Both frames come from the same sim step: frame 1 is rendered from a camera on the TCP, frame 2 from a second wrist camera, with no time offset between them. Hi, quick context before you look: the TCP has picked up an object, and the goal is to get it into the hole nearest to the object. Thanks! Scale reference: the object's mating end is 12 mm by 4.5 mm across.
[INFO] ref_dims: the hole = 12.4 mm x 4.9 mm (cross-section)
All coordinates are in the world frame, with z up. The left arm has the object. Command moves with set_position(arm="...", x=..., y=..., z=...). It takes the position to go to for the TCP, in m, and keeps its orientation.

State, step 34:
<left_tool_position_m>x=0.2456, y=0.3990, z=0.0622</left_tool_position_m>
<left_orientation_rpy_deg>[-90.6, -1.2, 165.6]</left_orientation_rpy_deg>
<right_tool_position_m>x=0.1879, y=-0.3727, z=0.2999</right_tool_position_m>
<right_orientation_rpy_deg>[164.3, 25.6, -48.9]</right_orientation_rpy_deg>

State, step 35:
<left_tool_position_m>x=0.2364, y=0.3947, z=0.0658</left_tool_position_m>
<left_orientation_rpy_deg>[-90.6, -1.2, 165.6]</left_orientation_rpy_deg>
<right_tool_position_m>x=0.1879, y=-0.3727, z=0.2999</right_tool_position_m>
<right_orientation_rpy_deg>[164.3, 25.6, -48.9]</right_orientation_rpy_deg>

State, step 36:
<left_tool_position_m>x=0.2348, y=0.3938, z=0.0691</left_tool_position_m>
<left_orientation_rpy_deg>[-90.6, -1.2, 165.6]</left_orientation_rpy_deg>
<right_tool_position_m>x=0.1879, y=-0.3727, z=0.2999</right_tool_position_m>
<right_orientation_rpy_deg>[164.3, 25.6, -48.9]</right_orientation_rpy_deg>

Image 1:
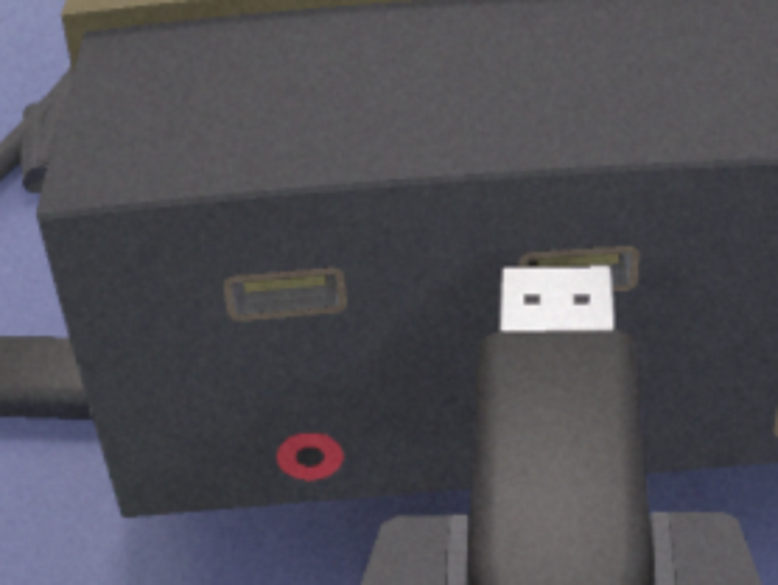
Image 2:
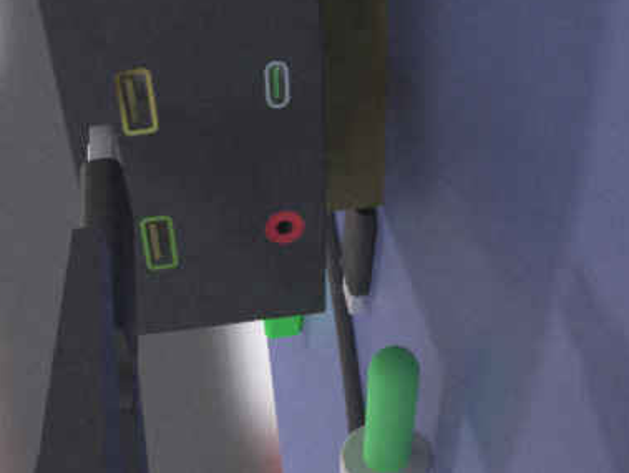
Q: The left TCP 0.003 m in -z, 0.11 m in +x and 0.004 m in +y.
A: set_position(arm="left", x=0.3448, y=0.3978, z=0.0661)
